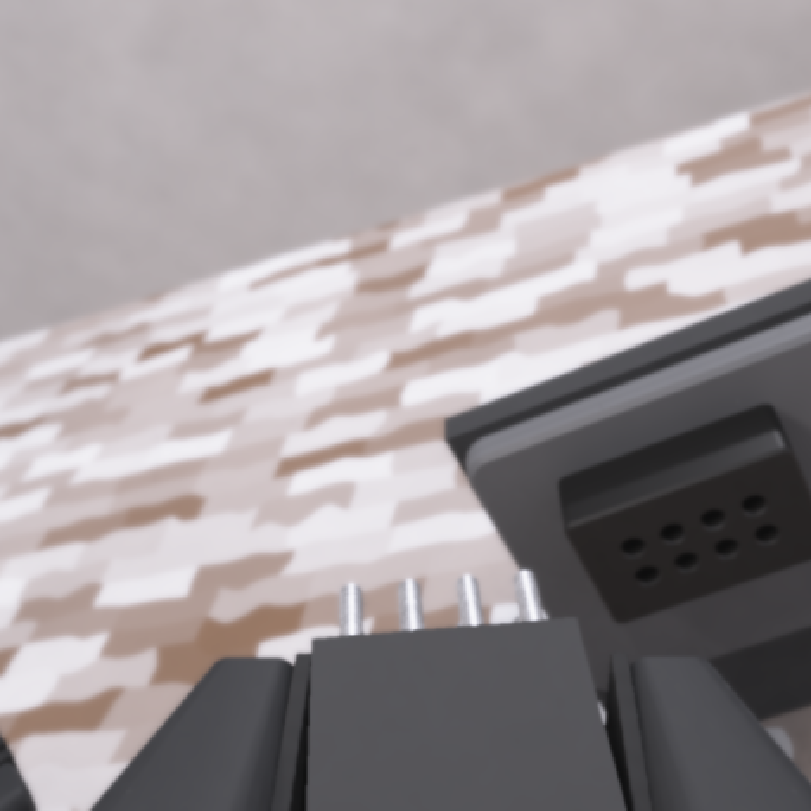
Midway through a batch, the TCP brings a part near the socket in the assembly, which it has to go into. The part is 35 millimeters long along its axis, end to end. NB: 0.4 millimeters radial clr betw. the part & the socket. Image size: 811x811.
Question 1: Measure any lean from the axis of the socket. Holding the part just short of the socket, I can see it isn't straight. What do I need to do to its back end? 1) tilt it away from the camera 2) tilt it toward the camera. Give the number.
1
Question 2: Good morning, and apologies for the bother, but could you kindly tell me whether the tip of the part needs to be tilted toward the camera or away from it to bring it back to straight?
Toward
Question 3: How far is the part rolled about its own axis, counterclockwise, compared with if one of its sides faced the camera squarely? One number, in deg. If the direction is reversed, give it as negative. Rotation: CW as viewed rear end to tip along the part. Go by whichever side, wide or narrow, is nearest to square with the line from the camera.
-4
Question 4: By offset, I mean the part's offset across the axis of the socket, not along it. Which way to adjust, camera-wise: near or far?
Far.
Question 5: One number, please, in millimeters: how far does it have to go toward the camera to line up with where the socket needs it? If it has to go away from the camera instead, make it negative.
-24.9 mm
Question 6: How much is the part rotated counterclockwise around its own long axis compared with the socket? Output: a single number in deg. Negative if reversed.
-25
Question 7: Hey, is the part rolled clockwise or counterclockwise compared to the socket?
clockwise
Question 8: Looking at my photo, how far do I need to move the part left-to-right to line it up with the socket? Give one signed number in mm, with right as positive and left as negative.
+27.4 mm
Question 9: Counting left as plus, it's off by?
27.4 mm
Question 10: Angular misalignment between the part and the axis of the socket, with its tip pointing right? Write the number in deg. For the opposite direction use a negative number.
-5
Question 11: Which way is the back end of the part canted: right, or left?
It's canted right.
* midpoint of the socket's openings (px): [700, 541]
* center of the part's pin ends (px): [438, 607]
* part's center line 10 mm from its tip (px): [448, 700]
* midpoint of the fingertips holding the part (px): [461, 713]
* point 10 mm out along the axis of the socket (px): [719, 607]
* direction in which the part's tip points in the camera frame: [-0.10, -0.40, 0.91]
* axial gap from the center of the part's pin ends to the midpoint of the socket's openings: 27.7 mm
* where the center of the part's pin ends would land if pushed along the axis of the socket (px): [437, 412]
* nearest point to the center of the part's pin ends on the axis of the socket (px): [761, 750]
